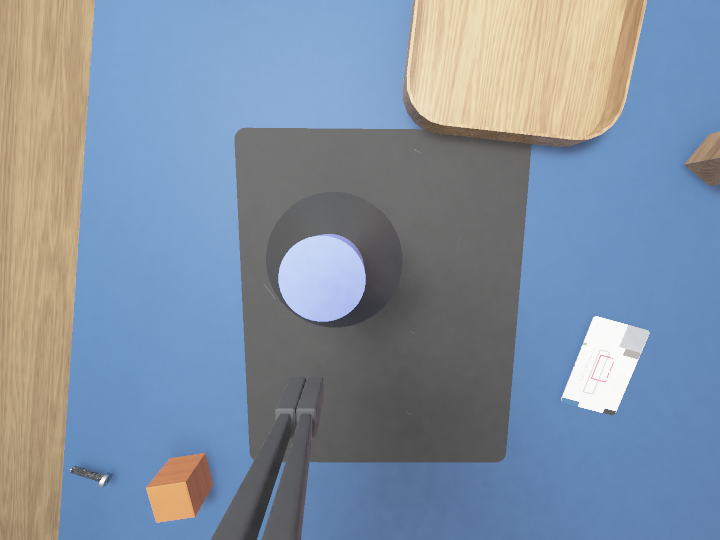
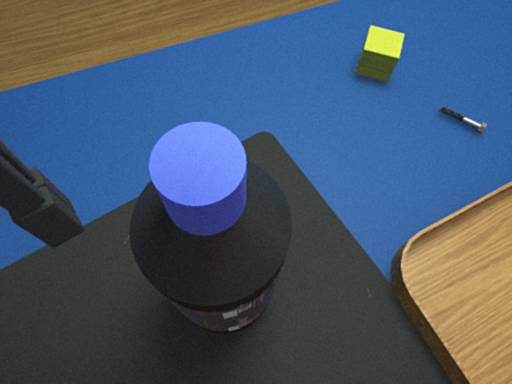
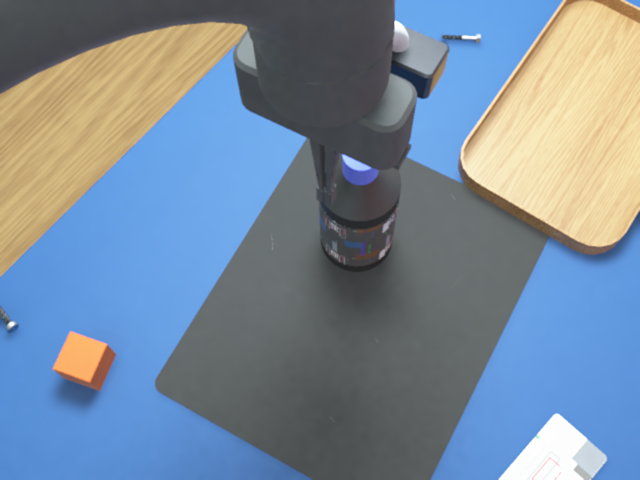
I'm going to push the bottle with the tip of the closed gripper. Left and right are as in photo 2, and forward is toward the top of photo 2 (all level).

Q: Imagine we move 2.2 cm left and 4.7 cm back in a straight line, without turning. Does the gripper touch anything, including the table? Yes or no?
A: No
